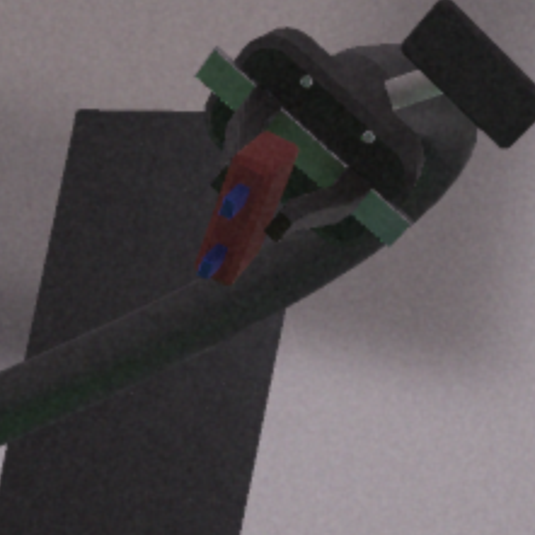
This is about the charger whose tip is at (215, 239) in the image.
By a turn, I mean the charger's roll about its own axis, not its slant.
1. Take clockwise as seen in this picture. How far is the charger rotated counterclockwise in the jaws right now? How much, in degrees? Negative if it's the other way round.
+17
